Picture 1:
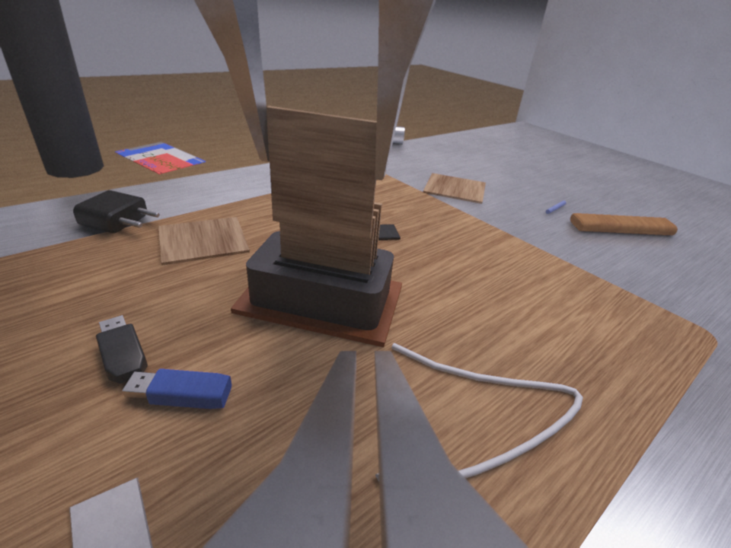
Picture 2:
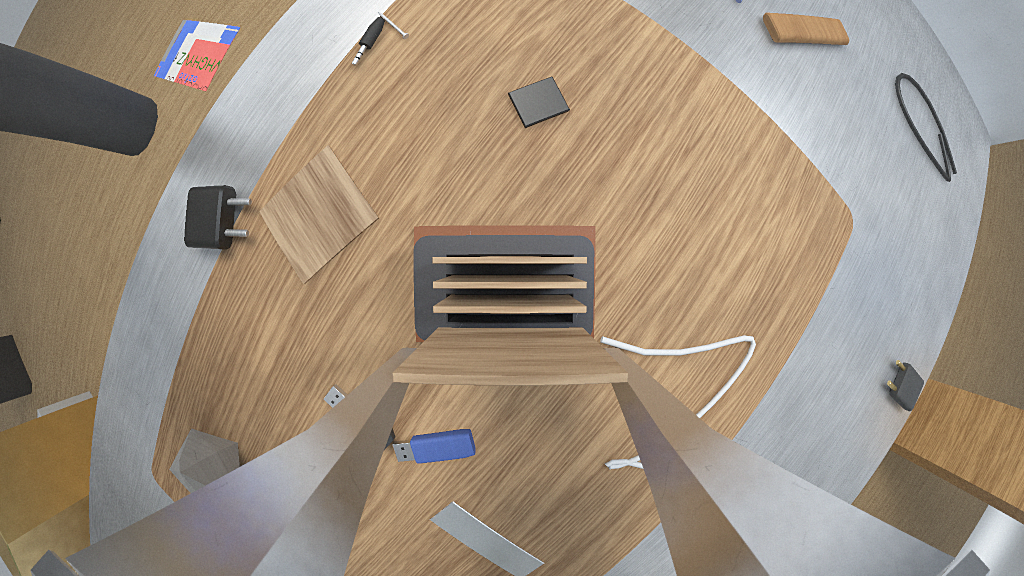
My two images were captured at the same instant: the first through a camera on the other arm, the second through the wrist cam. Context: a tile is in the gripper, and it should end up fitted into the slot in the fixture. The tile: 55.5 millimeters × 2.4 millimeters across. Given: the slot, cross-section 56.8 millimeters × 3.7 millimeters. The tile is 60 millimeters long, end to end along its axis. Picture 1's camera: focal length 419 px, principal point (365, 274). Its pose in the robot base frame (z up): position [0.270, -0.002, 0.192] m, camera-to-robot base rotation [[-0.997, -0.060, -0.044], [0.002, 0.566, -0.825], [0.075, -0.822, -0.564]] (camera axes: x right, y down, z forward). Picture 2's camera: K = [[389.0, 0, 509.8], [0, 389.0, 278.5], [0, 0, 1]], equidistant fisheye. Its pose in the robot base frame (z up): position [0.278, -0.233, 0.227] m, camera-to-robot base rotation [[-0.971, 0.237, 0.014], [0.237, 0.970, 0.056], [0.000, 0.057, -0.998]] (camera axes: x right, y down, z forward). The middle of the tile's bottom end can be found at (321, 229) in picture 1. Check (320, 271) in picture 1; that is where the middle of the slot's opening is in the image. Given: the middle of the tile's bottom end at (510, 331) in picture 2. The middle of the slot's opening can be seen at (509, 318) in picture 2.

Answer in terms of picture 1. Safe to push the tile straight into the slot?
Yes. It's lined up and straight, so guide it straight in.
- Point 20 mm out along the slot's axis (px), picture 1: (320, 241)
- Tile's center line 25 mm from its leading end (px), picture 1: (321, 185)
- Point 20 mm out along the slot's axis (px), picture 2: (509, 326)
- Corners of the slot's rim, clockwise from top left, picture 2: (447, 314), (572, 314), (571, 322), (447, 322)
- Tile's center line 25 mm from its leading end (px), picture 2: (510, 346)
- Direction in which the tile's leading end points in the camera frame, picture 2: [0.00, -0.06, 1.00]
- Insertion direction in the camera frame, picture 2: [0.00, -0.06, 1.00]
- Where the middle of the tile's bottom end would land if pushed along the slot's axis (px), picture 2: (510, 319)
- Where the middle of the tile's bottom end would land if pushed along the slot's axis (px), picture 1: (320, 271)
